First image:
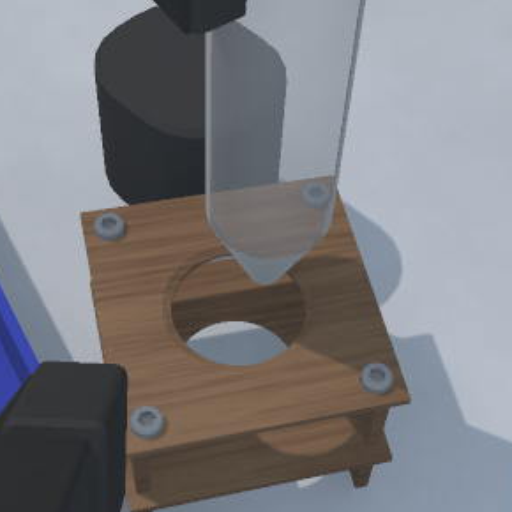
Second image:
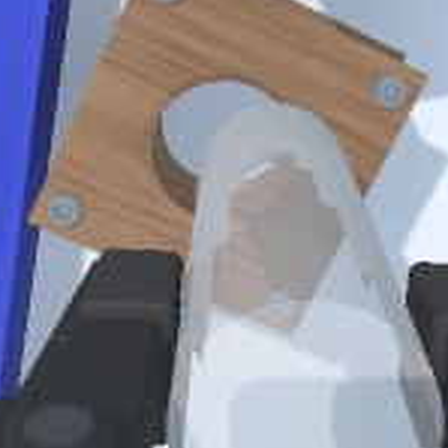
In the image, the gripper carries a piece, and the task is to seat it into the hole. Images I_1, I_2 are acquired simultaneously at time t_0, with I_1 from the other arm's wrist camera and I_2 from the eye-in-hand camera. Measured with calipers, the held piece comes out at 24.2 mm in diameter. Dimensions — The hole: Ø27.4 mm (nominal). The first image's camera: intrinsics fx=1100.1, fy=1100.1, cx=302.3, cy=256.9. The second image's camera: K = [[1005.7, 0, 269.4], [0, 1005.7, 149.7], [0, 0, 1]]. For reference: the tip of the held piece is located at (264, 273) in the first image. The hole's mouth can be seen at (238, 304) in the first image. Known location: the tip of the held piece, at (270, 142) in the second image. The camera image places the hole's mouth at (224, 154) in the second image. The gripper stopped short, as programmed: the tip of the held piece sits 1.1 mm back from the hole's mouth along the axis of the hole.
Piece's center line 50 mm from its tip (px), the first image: (277, 103)
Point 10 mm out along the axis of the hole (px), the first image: (240, 276)
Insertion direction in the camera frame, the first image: [-0.07, 0.59, 0.80]
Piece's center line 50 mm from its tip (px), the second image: (281, 230)
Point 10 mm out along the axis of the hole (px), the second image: (223, 168)
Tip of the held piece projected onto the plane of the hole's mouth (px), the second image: (270, 141)
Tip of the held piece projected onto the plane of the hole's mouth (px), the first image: (264, 276)
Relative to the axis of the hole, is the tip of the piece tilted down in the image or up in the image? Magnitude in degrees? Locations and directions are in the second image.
0 deg
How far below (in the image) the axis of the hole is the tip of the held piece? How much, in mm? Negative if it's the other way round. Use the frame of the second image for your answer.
-2.4
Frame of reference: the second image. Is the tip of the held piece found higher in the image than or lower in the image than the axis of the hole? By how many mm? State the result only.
Higher, 2.4 mm
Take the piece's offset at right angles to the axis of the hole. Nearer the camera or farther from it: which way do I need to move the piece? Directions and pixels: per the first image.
Nearer the camera.
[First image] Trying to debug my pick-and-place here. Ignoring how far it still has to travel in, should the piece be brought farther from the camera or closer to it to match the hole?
Closer
